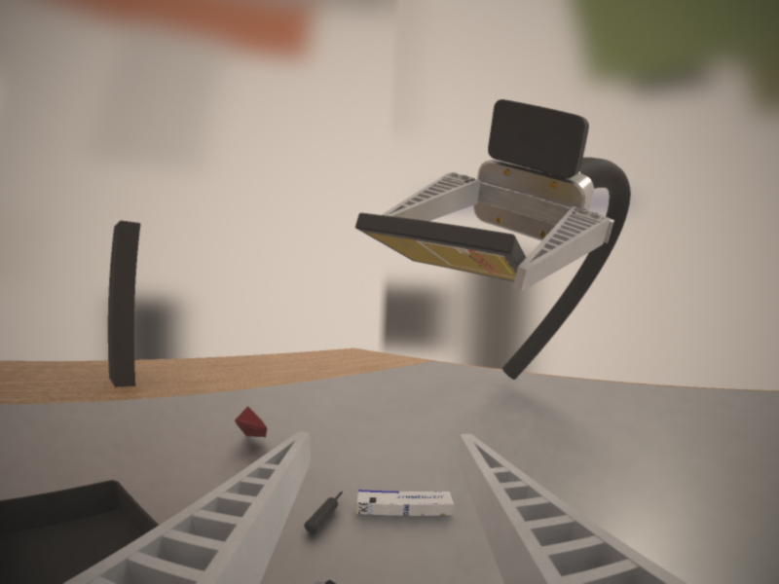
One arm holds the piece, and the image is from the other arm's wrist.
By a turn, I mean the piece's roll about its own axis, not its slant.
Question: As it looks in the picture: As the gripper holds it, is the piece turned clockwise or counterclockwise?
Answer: Counterclockwise

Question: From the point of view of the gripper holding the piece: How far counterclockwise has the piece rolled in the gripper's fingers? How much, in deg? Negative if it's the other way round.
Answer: -8.5

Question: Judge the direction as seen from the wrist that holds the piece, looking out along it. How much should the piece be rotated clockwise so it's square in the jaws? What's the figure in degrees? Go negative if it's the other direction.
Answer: -8.5

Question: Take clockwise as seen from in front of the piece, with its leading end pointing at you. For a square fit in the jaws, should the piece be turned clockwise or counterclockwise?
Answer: Clockwise
